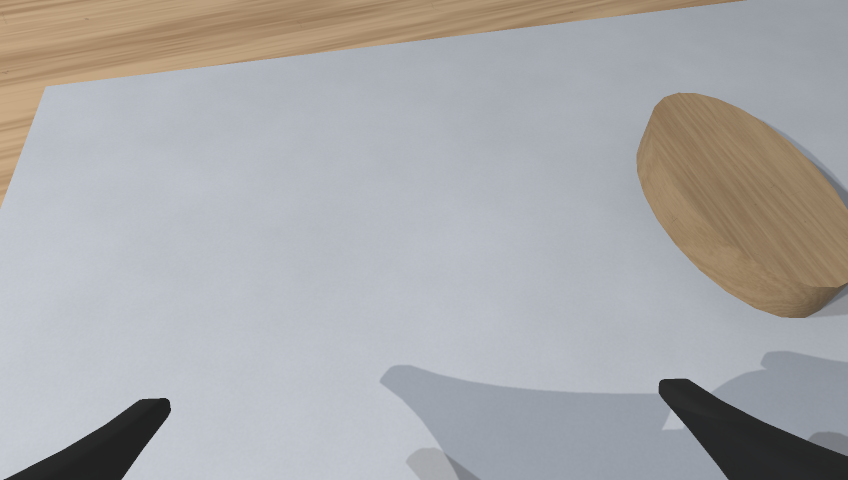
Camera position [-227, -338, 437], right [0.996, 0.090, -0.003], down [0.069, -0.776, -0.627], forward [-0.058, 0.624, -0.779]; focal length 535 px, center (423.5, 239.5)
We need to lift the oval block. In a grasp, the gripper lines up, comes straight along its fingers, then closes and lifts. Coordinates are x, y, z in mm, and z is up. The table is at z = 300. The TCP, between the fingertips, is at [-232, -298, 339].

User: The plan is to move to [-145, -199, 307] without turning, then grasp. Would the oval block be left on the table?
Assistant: No

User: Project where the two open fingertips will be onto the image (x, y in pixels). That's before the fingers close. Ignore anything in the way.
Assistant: [564, 183] and [832, 175]

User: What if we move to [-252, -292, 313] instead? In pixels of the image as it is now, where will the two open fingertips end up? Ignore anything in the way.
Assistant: [139, 418] and [532, 402]
